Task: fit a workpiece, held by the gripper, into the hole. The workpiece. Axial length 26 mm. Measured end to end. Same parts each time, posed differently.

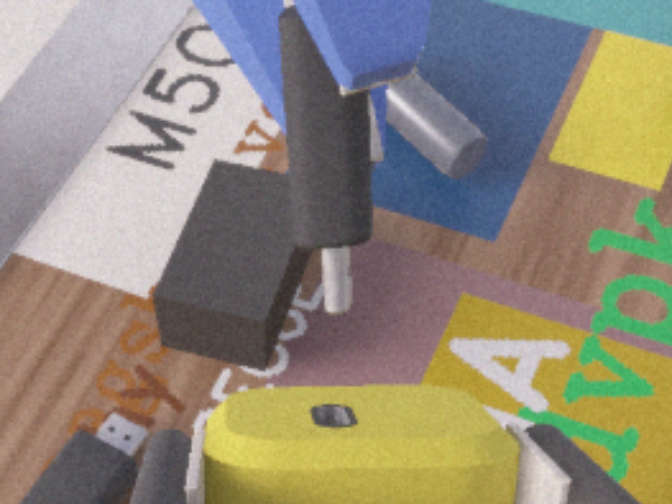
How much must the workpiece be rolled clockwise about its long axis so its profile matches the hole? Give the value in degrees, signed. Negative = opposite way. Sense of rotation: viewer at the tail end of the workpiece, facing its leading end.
-7
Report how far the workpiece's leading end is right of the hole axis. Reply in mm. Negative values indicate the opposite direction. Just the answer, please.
0.2
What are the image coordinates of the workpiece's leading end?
(338, 300)
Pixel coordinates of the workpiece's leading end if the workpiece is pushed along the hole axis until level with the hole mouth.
(334, 419)

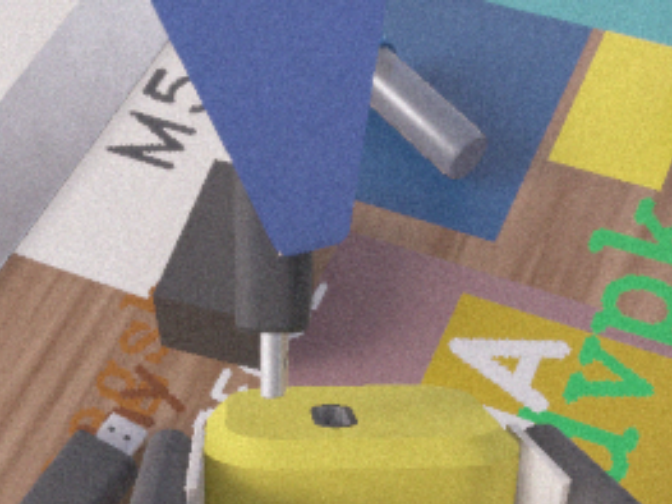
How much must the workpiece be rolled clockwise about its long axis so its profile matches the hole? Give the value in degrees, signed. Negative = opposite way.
-6
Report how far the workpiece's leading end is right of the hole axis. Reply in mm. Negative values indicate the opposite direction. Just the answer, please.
-6.4
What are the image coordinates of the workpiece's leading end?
(274, 391)
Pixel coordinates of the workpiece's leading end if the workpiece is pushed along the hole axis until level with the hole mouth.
(274, 417)

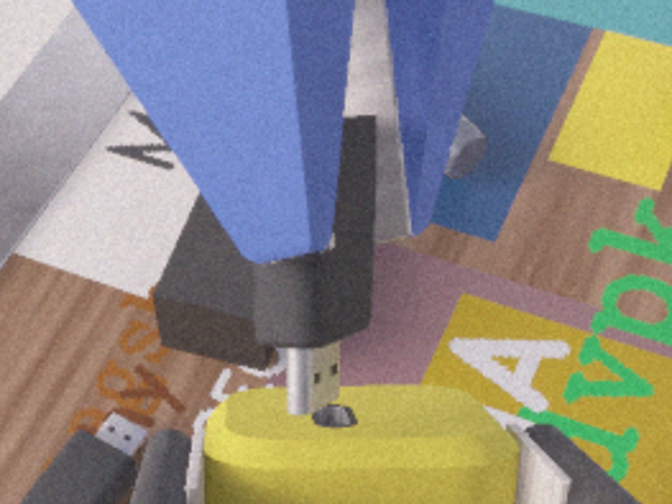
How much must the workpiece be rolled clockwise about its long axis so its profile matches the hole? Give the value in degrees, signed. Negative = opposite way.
-31
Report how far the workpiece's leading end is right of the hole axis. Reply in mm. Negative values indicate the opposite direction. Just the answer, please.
-2.0
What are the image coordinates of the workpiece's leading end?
(314, 405)
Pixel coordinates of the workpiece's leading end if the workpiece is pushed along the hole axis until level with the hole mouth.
(313, 435)

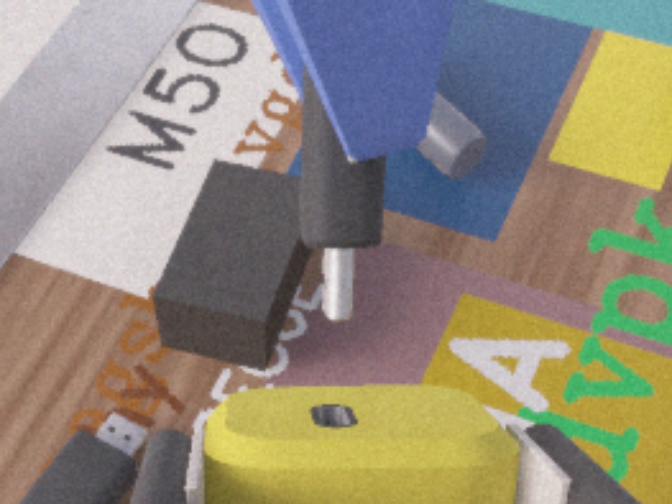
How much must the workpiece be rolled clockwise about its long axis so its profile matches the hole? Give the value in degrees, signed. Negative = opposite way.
0
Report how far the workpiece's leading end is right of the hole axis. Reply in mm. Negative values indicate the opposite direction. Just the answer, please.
0.0
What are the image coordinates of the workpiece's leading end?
(336, 315)
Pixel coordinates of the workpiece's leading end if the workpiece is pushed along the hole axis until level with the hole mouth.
(333, 415)
